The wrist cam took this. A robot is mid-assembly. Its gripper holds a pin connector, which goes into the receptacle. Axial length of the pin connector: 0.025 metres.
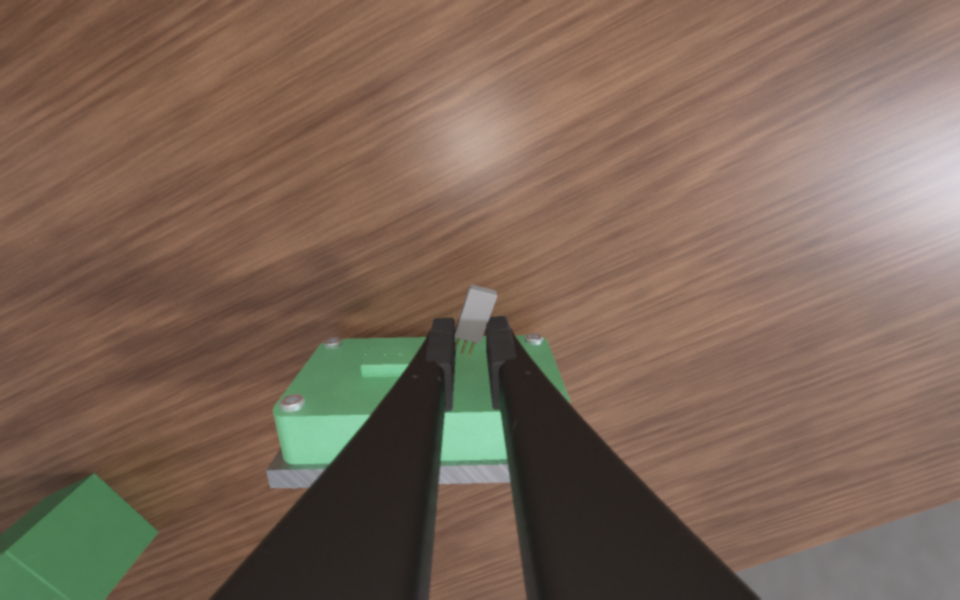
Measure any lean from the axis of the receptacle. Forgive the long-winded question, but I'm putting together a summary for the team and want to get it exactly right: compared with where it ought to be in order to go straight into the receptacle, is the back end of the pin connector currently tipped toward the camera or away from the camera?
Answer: Toward

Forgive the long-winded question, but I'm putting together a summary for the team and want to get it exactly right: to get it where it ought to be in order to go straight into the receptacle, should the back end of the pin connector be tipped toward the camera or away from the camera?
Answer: Away

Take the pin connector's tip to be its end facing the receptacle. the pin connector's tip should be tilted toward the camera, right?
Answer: yes

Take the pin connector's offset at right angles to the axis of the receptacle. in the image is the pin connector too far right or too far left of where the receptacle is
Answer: too far right

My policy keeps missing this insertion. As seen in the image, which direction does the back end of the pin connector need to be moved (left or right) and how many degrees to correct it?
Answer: Left, 16 degrees

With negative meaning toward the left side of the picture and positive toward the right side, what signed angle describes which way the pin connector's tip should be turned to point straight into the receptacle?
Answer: +16°

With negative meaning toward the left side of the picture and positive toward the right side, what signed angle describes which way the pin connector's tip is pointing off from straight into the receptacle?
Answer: -16°

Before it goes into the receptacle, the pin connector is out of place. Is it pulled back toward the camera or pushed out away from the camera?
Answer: Pulled back
